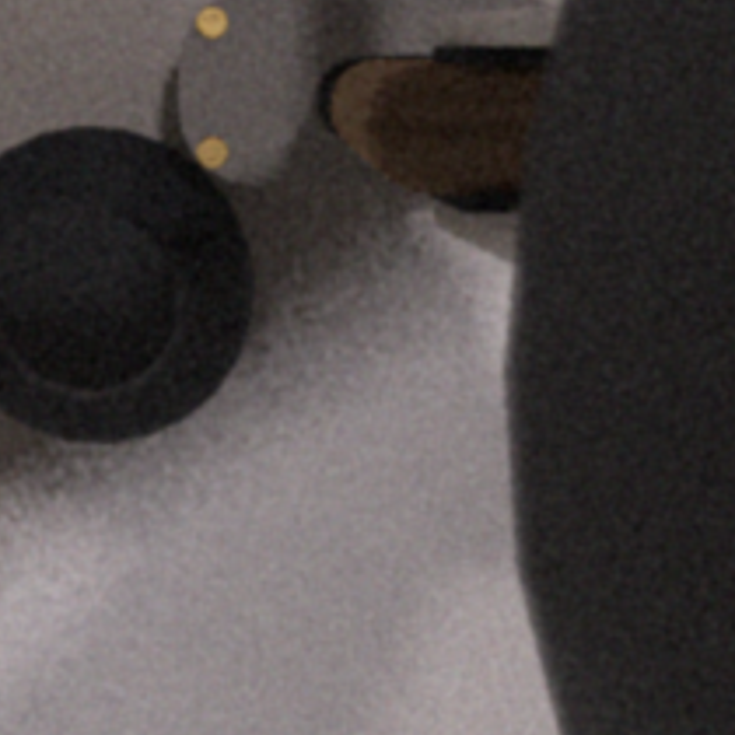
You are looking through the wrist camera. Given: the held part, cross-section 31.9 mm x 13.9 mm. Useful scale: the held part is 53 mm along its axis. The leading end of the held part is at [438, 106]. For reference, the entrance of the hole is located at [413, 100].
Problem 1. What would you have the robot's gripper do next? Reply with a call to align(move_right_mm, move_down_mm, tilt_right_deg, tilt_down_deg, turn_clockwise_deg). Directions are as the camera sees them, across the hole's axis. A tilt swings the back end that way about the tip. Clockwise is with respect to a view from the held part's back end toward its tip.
align(-0.2, 0.0, 0, 0, 0)
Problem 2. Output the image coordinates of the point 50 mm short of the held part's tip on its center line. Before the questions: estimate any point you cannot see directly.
[509, 127]
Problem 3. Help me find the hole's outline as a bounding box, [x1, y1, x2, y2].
[317, 56, 508, 143]
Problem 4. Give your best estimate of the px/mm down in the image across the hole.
6.0
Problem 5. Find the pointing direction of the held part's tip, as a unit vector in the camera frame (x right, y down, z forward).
[-0.11, 0.00, 0.99]
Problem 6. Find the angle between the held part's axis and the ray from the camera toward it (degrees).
9.3°
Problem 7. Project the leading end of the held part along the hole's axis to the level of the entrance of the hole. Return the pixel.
[415, 100]
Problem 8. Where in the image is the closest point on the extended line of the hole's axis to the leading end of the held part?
[437, 106]
